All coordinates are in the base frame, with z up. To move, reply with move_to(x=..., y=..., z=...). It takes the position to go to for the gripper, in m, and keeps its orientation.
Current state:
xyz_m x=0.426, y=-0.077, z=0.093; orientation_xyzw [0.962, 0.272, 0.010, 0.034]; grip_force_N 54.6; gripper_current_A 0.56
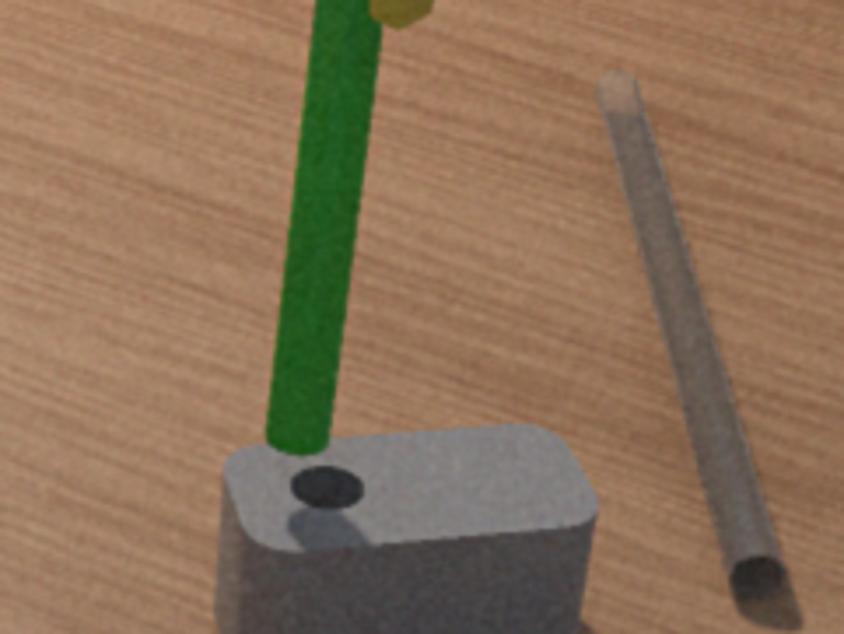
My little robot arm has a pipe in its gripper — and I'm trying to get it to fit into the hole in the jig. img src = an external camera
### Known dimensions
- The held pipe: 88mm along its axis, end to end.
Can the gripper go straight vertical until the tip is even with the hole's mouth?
move_to(x=0.426, y=-0.077, z=0.084)

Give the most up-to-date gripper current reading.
0.56 A

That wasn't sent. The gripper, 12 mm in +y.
move_to(x=0.426, y=-0.065, z=0.093)
